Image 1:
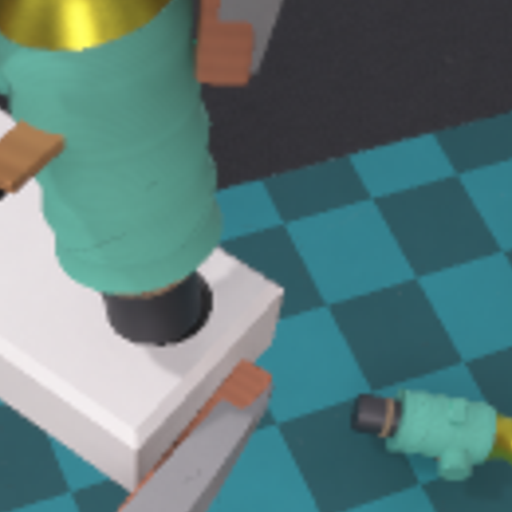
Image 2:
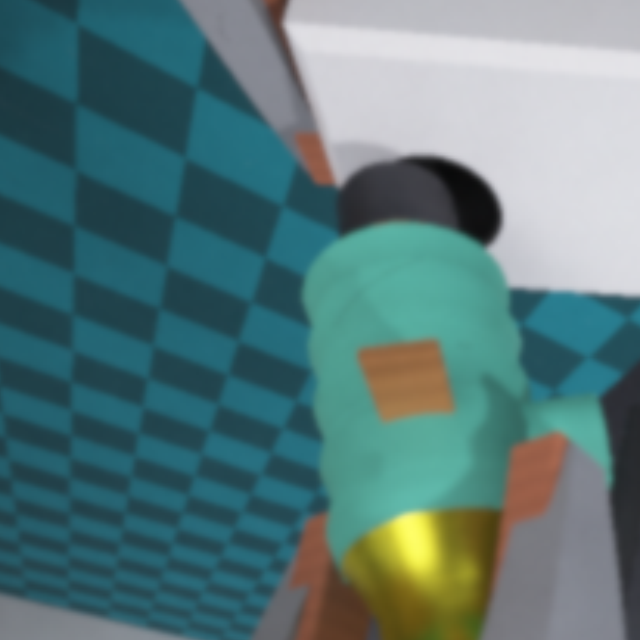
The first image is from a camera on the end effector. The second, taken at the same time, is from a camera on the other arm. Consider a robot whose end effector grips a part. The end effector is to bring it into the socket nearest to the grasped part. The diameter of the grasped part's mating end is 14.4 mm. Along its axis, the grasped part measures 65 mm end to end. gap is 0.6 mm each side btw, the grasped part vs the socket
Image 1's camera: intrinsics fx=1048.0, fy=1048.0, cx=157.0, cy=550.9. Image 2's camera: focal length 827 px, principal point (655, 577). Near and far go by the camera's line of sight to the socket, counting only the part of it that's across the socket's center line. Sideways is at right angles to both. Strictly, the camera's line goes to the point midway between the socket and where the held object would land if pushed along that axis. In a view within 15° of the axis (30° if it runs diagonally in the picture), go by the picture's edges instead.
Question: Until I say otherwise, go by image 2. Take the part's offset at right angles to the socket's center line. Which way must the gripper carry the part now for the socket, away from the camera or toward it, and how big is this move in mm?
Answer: Away from the camera, 4.6 mm.

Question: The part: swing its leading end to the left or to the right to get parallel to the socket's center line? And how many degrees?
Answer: 13° right

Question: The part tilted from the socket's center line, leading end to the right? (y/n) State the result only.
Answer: No
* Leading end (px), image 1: (155, 311)
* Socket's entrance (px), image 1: (158, 300)
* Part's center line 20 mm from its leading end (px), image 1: (131, 204)
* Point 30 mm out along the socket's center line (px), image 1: (166, 159)
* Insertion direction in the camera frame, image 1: [-0.03, 0.40, 0.91]
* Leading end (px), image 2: (395, 207)
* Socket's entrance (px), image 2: (439, 209)
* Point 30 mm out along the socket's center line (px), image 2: (411, 392)
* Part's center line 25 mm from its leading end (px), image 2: (420, 368)
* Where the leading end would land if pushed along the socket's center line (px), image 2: (402, 169)
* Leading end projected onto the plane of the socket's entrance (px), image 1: (154, 337)

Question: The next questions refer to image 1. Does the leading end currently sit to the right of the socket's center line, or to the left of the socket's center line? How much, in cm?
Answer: 0.04 cm left

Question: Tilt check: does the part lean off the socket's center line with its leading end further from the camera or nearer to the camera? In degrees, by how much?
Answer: 8° nearer

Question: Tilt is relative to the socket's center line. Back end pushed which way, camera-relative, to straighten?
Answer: Toward the camera.

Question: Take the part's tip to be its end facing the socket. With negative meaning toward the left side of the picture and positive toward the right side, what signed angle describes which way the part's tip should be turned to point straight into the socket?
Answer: -11°

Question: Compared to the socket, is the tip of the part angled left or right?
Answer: Right.
